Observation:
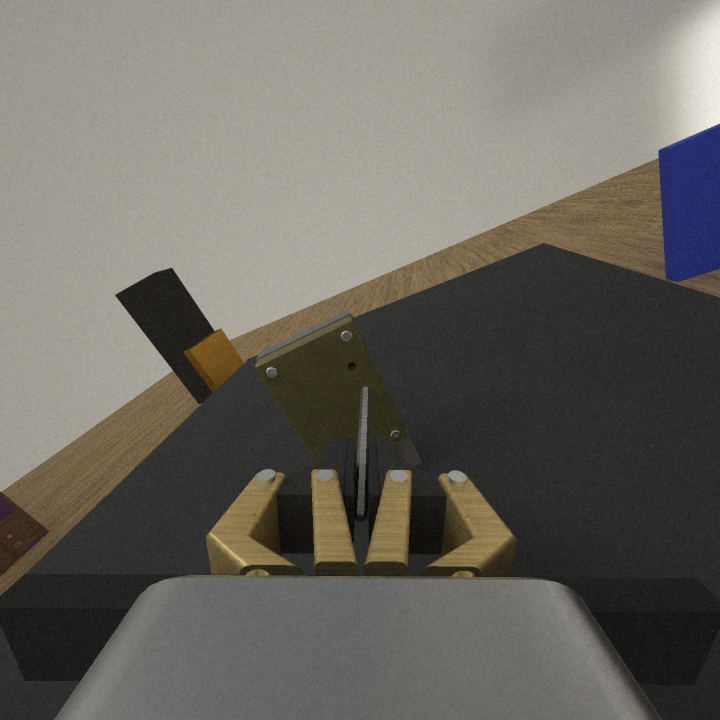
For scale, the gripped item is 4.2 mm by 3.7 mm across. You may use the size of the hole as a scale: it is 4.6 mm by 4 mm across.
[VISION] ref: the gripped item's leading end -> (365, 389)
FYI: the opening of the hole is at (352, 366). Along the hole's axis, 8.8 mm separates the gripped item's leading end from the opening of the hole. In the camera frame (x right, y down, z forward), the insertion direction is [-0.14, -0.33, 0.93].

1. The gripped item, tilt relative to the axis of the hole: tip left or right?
right
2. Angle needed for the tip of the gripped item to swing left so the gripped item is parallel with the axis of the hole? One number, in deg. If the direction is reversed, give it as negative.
14
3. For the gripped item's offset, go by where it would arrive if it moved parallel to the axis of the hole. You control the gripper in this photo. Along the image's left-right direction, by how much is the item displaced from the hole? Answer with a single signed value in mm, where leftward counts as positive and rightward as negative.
-2.7 mm
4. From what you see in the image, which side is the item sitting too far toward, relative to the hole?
The right
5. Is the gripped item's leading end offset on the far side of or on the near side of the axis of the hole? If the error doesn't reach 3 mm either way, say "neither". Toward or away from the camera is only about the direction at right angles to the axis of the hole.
far side
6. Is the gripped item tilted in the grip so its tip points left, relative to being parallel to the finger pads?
no
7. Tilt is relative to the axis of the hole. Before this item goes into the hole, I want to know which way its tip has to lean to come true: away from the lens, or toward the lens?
Away from the lens
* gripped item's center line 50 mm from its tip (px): (361, 500)
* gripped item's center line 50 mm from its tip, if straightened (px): (391, 464)
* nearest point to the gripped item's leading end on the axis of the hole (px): (354, 373)
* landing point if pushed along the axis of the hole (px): (362, 381)
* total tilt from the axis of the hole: 21 degrees
